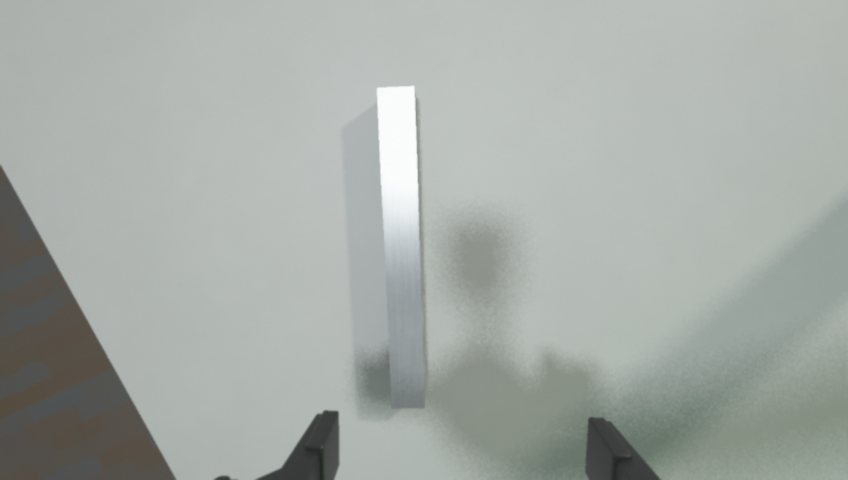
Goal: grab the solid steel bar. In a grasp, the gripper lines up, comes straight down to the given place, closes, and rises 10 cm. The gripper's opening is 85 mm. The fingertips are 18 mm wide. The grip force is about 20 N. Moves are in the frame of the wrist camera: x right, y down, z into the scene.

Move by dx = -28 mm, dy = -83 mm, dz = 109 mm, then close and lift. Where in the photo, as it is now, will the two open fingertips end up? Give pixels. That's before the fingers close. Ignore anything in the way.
(328, 217) and (469, 219)

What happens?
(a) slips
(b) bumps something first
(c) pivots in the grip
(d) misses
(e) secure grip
e

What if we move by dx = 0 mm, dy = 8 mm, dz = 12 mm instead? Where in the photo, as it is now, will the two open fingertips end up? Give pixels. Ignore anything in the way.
(345, 443) and (574, 450)

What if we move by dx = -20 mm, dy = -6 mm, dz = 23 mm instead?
(301, 395) and (514, 401)

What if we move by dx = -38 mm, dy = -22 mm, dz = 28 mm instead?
(261, 352) and (466, 356)

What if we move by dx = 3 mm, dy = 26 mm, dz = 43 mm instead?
(365, 451) and (557, 457)
